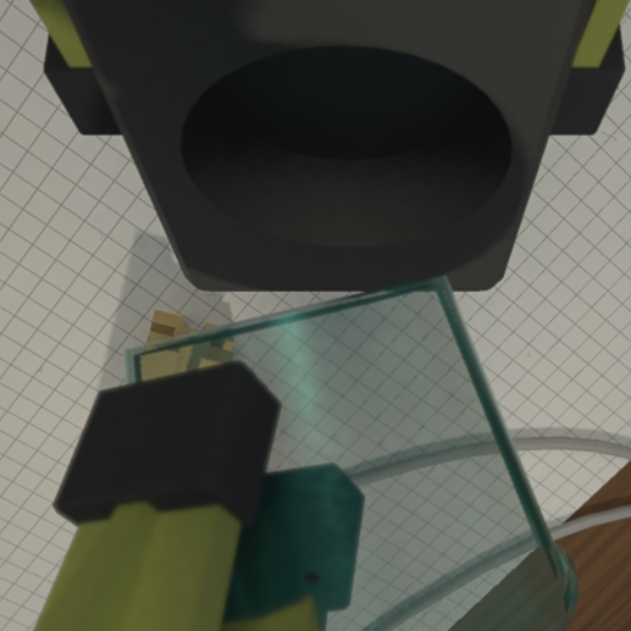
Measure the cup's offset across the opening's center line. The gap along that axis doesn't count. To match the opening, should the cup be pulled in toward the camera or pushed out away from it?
Pulled in
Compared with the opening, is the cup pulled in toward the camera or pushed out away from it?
Pushed out
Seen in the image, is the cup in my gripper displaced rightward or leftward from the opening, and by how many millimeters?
Leftward, 7.8 mm
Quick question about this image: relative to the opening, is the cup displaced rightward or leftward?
It's displaced leftward.
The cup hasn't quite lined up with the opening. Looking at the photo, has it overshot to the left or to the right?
It has overshot to the left.
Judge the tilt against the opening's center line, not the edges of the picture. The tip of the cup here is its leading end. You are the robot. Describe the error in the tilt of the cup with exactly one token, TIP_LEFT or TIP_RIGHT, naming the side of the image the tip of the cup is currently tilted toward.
TIP_LEFT
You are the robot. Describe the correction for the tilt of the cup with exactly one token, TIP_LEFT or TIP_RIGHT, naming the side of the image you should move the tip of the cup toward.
TIP_RIGHT
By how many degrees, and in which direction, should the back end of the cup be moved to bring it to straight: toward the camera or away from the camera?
27°, toward the camera
